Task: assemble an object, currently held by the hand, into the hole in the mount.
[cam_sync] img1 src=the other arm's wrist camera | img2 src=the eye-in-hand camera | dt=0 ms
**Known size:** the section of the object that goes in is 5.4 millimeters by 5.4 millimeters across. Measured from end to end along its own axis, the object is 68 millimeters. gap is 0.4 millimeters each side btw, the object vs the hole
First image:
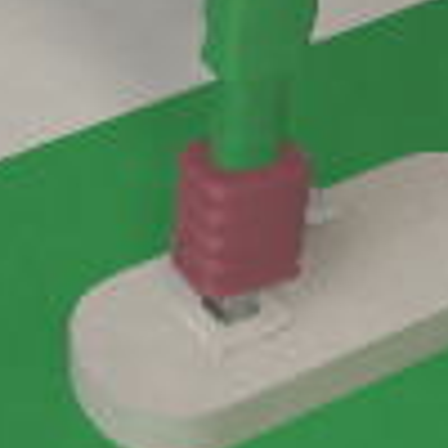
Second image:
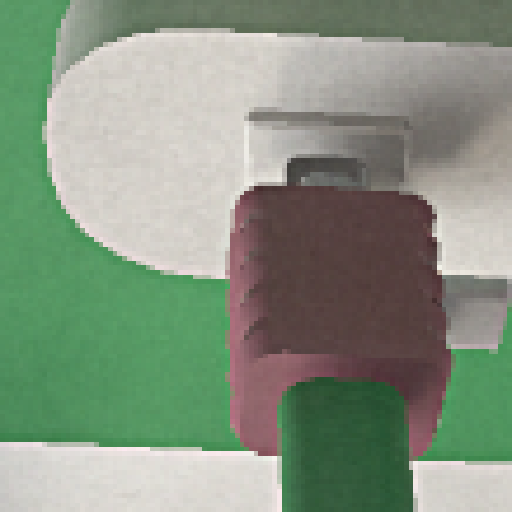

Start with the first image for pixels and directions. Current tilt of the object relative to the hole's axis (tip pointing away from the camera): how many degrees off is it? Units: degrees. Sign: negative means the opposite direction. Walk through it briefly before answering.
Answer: If it were straight, the object would be seen about 45° from end-on
It's seen about 53° from end-on
Its tail end leans 53 - 45 = 8° farther from the camera, so its tip points closer to the camera
=> -8
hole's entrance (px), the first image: [230, 305]
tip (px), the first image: [231, 303]
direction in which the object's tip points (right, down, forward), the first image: [-0.01, 0.76, 0.65]
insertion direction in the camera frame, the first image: [0.01, 0.66, 0.75]
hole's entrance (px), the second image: [326, 185]
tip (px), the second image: [326, 190]
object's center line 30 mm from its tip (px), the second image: [347, 488]
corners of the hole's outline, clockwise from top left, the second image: [286, 155], [367, 159], [364, 214], [286, 210]
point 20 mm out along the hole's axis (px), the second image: [315, 393]
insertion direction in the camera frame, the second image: [0.01, -0.83, 0.55]
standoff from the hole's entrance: 0.4 mm
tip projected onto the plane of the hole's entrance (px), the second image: [326, 186]
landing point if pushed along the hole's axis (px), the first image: [231, 306]

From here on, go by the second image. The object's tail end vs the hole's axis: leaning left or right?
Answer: right

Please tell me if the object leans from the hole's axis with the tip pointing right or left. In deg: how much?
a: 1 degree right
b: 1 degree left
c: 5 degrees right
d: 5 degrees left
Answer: d

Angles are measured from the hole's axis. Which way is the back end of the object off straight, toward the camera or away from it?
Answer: Toward the camera, by 6°.

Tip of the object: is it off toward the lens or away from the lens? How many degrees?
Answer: Away from the lens, 6°
